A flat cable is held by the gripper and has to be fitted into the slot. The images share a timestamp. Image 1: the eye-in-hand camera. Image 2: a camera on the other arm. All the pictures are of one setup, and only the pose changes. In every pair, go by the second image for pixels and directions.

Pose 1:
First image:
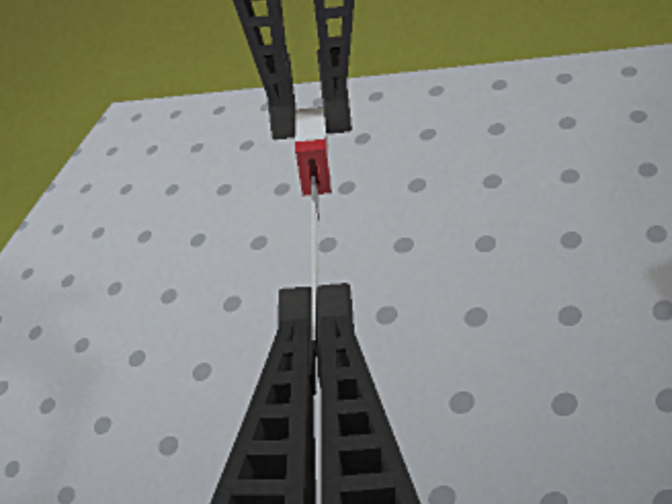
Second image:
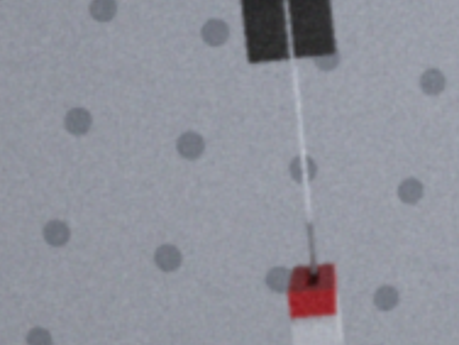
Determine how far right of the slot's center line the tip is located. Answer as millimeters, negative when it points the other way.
1
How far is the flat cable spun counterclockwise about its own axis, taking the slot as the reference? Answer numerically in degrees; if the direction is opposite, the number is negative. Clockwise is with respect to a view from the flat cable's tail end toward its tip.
2
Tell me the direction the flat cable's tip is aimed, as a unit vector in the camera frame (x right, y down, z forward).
[0.10, 0.99, 0.07]

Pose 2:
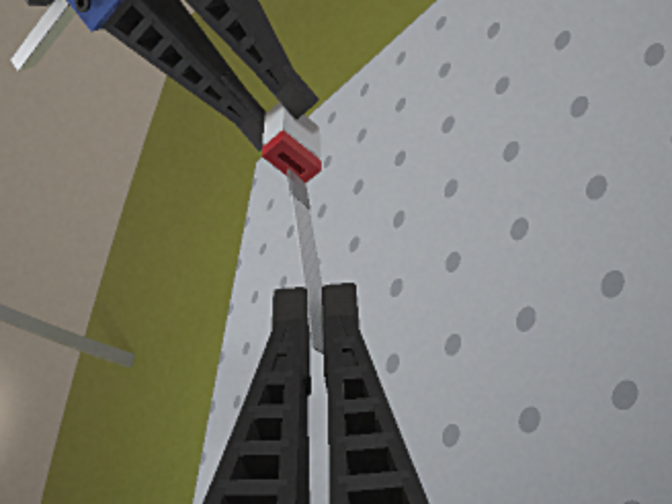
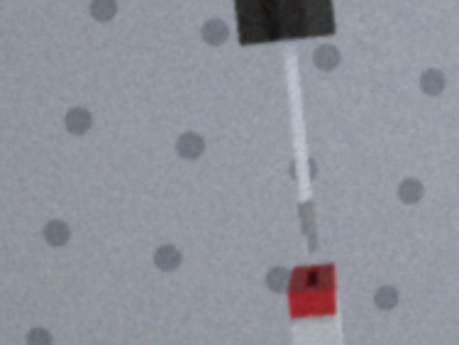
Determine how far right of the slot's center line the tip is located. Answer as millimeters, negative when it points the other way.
0
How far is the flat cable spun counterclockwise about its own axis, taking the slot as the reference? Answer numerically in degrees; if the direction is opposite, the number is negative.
-10
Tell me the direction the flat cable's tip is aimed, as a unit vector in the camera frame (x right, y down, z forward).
[0.11, 0.99, -0.06]

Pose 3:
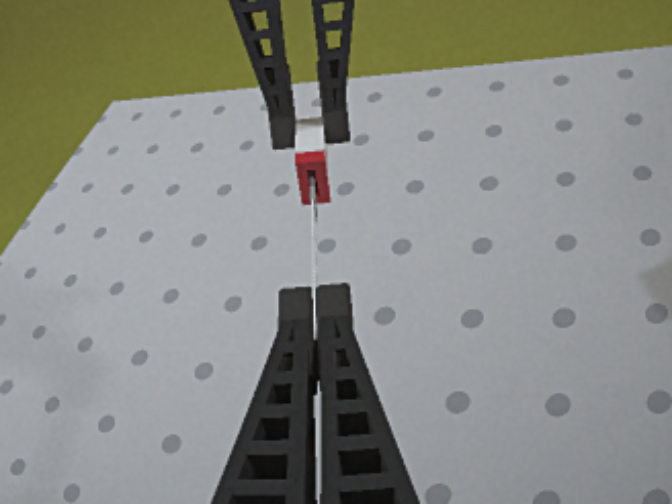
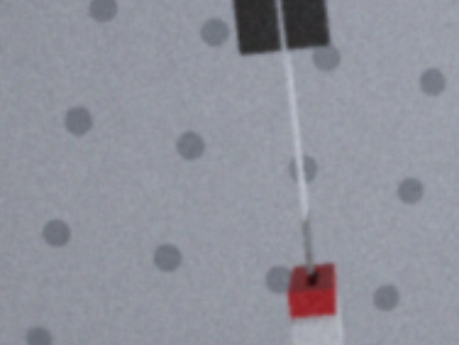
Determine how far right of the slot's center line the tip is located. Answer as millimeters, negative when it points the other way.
0
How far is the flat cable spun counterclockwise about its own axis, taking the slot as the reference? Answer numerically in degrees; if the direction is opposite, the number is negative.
0
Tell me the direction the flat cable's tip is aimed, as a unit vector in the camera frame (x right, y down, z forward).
[0.12, 0.99, 0.09]

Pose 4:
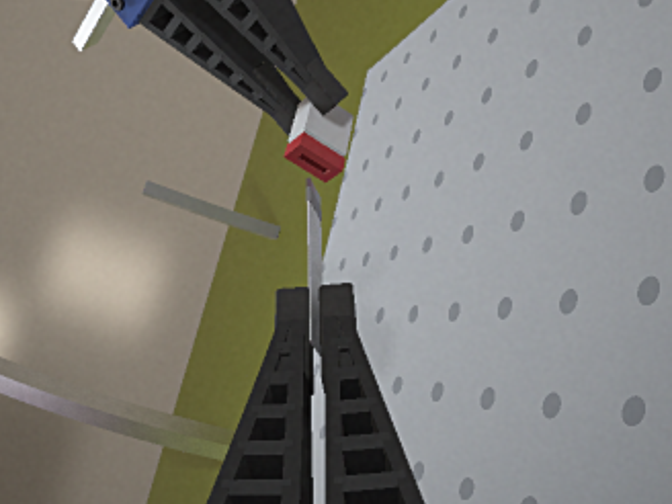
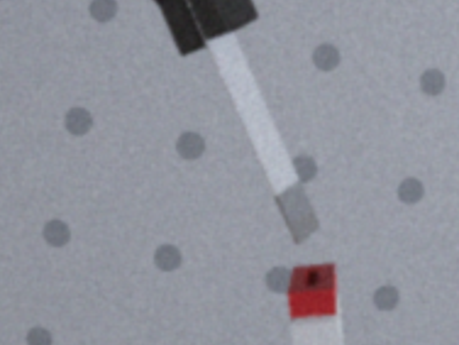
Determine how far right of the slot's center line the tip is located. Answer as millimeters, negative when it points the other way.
0
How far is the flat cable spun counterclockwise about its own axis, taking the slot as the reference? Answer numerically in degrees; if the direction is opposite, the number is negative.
-29
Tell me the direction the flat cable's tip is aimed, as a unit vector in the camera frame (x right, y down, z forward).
[0.41, 0.91, 0.04]
